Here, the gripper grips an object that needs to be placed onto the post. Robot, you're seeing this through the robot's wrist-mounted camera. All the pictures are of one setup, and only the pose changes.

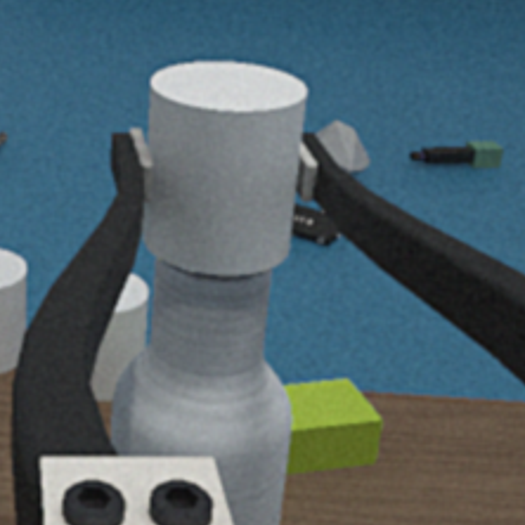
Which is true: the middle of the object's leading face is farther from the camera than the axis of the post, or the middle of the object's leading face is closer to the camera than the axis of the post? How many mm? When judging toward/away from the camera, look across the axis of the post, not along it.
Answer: 0 mm
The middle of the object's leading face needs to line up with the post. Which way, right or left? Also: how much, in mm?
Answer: 0 mm
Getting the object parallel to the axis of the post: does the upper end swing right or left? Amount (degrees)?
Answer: 0 degrees
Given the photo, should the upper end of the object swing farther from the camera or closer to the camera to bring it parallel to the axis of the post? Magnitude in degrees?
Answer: 0 degrees
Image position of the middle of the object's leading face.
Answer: [214, 242]
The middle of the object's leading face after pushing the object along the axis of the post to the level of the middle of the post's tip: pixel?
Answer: [213, 253]
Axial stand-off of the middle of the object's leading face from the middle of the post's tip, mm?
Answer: 2 mm

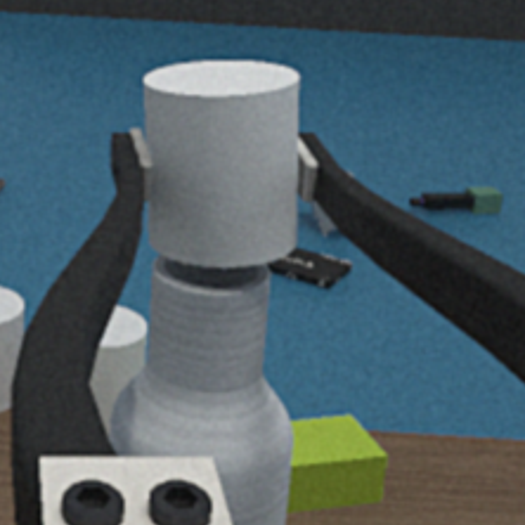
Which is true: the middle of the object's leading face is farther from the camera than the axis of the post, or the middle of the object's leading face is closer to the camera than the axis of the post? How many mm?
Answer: farther, 2 mm
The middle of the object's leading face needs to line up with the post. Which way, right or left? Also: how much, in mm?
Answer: left, 2 mm
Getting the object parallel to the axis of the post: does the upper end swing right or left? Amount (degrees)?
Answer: right, 4 degrees
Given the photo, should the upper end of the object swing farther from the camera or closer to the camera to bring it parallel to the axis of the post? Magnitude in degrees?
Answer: closer, 1 degree
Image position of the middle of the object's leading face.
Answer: [221, 239]
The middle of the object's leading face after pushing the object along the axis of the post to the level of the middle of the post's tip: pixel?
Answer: [219, 263]
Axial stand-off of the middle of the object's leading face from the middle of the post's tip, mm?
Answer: 5 mm

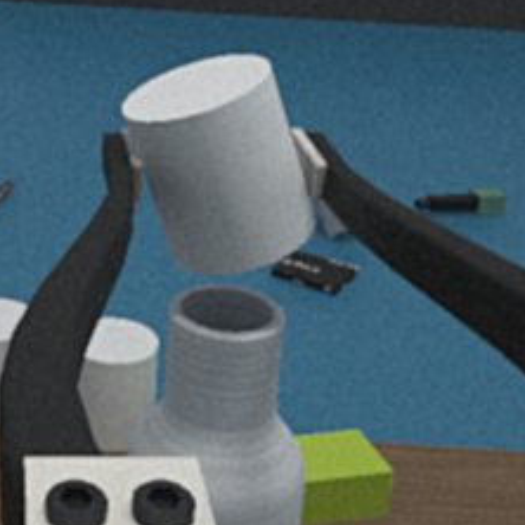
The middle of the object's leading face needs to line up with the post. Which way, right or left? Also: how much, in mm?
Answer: left, 2 mm
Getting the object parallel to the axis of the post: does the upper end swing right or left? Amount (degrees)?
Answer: right, 20 degrees
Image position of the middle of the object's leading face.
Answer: [242, 236]
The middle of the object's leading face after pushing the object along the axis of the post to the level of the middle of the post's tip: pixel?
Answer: [236, 309]
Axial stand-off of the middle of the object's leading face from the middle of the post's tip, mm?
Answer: 15 mm

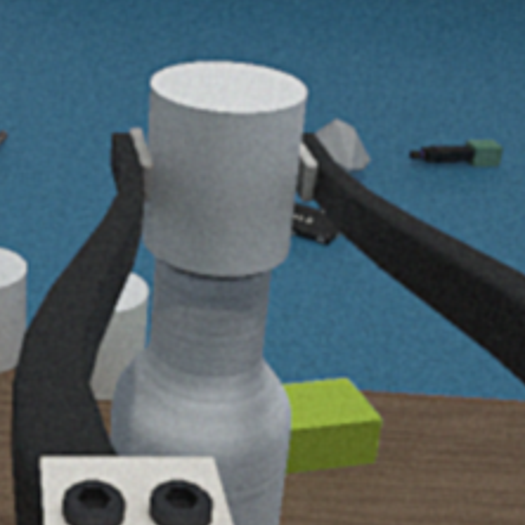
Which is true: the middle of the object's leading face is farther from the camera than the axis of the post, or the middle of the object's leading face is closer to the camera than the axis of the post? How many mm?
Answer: 0 mm
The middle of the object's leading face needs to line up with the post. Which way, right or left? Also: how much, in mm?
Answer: 0 mm
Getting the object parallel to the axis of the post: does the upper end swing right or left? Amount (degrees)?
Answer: 0 degrees
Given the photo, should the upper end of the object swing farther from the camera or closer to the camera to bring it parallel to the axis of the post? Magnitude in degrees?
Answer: 0 degrees
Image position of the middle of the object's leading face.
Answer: [214, 242]
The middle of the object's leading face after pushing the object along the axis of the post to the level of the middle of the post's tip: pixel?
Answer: [213, 254]
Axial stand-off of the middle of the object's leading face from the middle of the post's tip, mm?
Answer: 3 mm

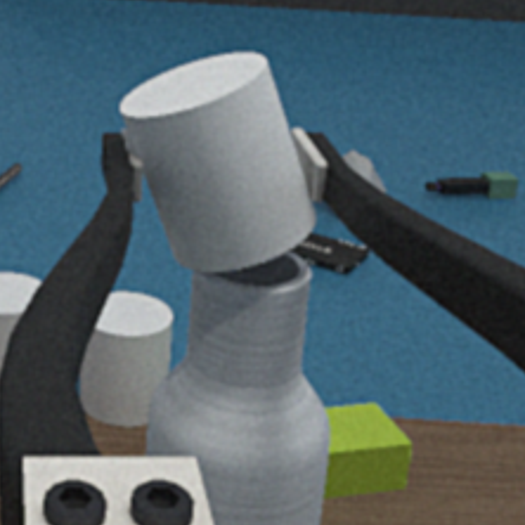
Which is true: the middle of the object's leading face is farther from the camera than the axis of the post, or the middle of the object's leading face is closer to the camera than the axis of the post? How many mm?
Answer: closer, 1 mm
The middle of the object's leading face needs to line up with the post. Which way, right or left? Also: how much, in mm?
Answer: right, 2 mm
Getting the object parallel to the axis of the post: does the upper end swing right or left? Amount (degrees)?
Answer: right, 21 degrees
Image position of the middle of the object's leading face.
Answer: [244, 235]
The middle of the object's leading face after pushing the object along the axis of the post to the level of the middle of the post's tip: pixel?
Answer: [241, 264]
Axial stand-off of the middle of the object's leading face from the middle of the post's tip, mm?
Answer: 6 mm

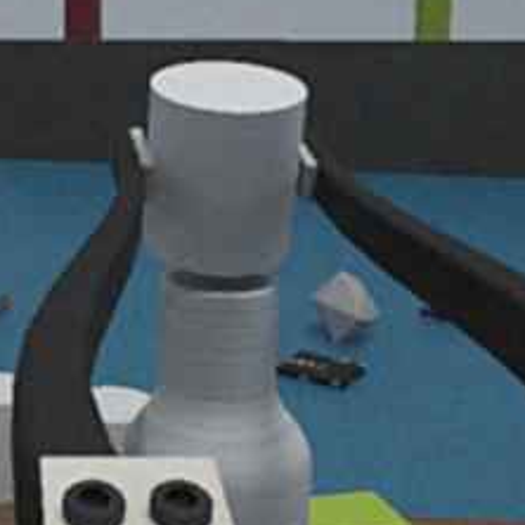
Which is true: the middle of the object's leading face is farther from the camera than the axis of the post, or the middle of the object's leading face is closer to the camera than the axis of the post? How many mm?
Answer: farther, 2 mm
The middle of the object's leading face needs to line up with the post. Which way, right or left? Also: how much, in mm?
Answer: right, 1 mm
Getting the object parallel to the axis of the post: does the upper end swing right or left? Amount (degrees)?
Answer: left, 3 degrees
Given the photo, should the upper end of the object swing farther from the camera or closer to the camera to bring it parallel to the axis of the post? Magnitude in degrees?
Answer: farther, 13 degrees
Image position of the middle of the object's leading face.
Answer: [214, 242]
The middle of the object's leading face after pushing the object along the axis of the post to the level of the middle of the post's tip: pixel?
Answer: [213, 275]
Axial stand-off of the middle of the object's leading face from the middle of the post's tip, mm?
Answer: 6 mm

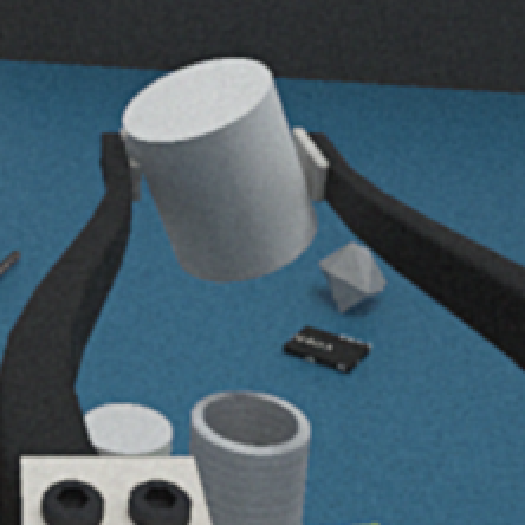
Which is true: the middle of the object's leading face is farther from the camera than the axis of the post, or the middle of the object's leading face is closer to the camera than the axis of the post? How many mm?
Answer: farther, 12 mm
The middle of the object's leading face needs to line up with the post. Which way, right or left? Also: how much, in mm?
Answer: right, 3 mm
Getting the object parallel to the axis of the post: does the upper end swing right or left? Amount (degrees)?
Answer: right, 19 degrees
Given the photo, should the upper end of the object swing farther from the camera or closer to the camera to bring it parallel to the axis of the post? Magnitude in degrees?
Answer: farther, 15 degrees
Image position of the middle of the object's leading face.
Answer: [245, 237]
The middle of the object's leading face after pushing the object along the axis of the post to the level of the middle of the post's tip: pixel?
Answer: [234, 386]
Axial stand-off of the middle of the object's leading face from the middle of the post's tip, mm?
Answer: 31 mm
